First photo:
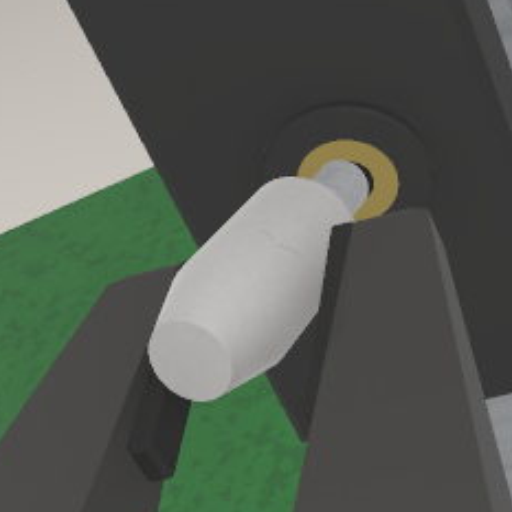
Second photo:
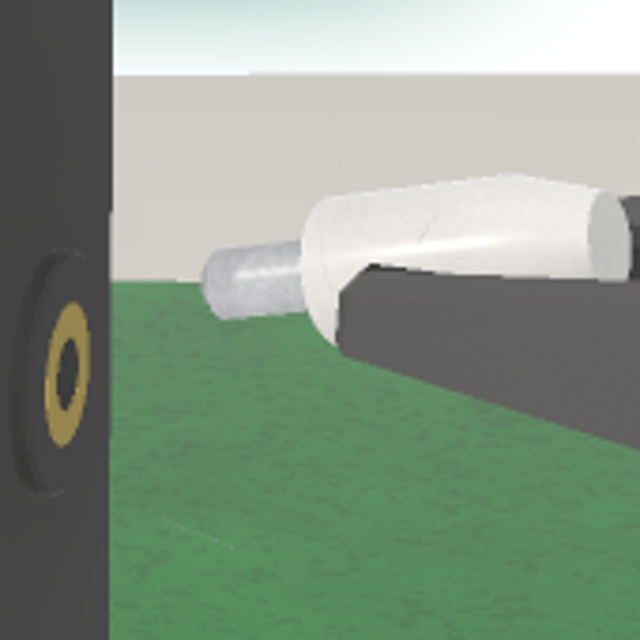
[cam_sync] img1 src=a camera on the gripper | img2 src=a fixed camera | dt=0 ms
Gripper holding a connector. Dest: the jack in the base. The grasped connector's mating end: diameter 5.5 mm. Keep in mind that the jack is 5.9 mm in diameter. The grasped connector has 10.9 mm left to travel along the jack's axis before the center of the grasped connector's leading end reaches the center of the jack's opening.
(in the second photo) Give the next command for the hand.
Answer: Tilt the connector's tail end 9° toward the bottom of the picture and 18° away from the viewer, pivoting on its tip. Shift the connector 7.9 mm toward the bottom of the picture and 1.2 mm toward the viewer. Then push it straight in.
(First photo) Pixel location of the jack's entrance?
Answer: (347,182)
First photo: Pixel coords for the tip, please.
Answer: (346,180)
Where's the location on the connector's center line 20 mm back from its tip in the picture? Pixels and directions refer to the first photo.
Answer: (261,279)
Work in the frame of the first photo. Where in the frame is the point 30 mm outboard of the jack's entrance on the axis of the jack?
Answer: (325,372)
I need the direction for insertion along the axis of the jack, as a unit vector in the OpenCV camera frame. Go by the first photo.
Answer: [0.00, -0.50, 0.86]
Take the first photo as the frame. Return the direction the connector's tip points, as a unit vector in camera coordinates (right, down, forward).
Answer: [0.31, -0.35, 0.88]
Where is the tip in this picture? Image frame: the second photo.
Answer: (213,285)
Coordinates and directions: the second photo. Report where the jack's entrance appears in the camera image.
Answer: (67,374)
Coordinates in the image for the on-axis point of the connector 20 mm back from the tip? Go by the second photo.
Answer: (444,260)
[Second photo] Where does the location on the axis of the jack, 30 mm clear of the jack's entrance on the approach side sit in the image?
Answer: (444,407)
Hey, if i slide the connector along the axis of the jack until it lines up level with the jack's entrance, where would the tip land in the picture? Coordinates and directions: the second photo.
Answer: (80,275)
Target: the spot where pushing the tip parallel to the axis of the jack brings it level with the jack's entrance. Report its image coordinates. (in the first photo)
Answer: (353,122)
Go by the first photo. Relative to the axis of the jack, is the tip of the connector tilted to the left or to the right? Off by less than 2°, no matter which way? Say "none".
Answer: right
